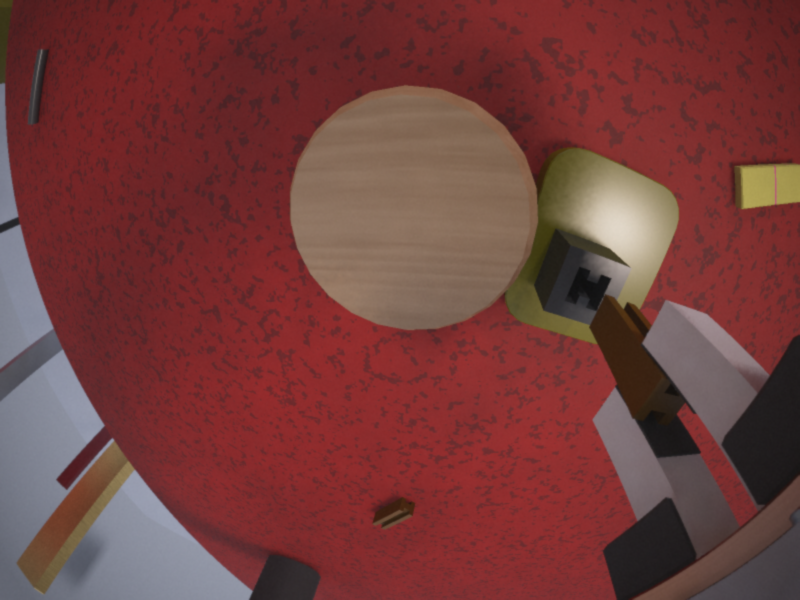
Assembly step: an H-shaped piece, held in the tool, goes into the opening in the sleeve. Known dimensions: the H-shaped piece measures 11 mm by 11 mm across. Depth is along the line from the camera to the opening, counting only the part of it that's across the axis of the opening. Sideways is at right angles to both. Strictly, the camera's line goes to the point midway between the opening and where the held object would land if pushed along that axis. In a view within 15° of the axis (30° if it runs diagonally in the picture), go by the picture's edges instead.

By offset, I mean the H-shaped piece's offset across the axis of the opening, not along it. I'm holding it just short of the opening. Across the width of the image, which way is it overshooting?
To the right.
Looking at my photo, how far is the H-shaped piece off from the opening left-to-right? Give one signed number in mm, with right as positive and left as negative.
+1.5 mm
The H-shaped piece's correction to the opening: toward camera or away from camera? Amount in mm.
Toward camera, 5.5 mm.
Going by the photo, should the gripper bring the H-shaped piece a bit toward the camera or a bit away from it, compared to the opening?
A bit toward the camera, 5.5 mm.
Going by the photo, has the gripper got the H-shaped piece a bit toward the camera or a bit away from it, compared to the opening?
A bit away from the camera, 5.5 mm.
